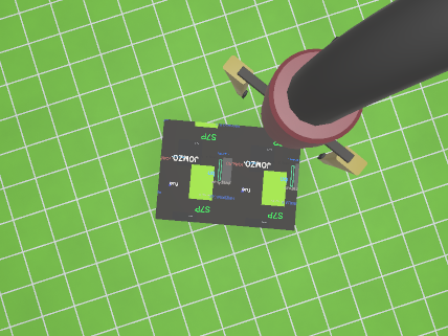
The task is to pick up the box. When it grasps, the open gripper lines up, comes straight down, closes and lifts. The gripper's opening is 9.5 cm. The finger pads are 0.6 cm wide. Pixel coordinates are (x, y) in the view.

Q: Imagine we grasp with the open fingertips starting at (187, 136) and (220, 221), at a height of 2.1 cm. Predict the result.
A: A finger hits the box on the way in.
